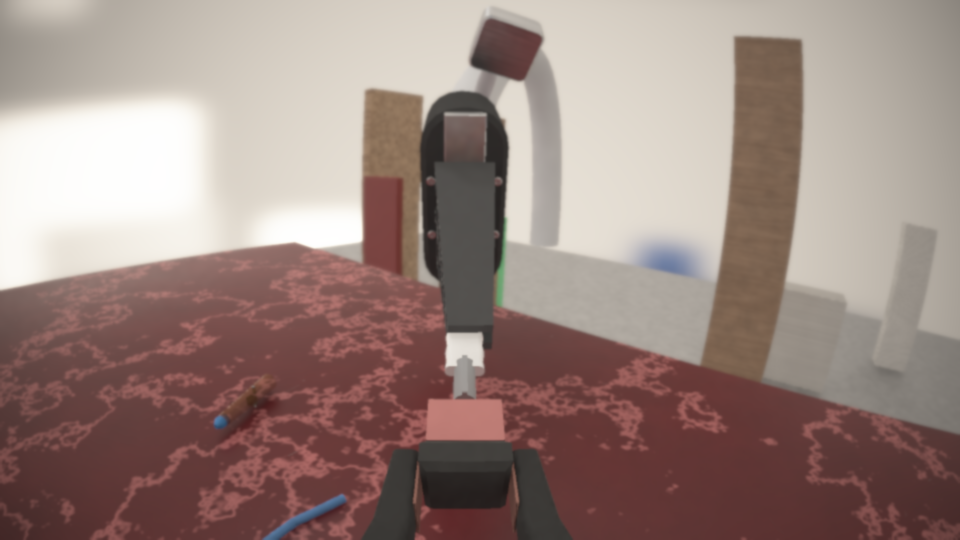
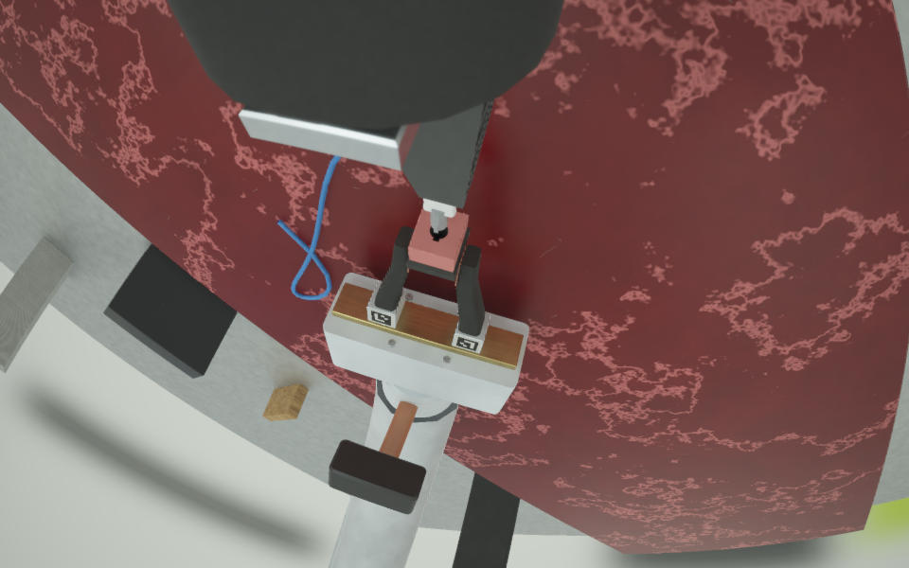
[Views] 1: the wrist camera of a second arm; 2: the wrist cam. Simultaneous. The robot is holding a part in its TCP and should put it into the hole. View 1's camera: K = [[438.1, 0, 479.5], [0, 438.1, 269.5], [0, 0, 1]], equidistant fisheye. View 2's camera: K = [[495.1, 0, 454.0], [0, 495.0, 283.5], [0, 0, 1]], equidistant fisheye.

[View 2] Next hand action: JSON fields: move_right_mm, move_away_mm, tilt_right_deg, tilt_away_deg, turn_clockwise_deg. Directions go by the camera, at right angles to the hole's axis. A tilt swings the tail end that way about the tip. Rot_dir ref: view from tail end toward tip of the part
{"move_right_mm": 0.0, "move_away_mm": 0.2, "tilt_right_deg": 0, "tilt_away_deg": 0, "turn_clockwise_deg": 0}
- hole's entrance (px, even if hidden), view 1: [464, 422]
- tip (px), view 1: [464, 401]
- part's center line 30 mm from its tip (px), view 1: [464, 338]
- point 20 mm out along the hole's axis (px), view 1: [464, 375]
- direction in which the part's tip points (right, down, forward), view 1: [0.03, 0.55, -0.84]
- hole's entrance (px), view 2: [439, 230]
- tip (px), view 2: [439, 223]
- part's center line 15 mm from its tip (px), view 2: [439, 206]
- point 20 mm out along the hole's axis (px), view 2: [439, 209]
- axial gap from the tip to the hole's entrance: 8.1 mm
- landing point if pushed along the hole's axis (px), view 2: [438, 231]
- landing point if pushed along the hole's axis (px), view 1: [464, 422]
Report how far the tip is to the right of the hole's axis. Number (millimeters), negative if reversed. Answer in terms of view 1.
0.0
